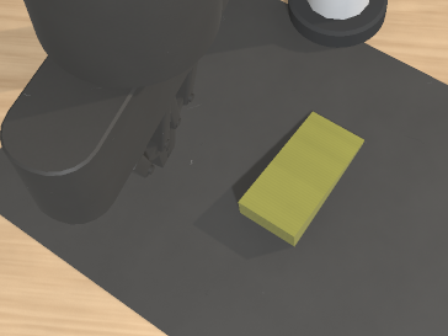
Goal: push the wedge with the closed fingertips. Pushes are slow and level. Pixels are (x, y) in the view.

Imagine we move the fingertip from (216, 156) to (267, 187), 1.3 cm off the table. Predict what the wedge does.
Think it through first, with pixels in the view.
In the view, it goes mostly right.
The center of mass is at (295, 185).
The push's line passes below the center of mass.
Pushing right, below the center of mass, turns it counterclockwise.
Answer: It slides, and turns counterclockwise by about 15° (seen from above).
